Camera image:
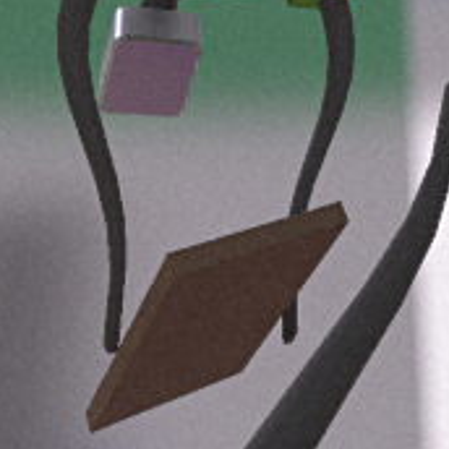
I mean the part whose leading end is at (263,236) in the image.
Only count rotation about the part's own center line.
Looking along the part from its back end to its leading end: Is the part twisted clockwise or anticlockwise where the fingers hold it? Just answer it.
clockwise
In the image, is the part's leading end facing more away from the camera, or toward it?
toward
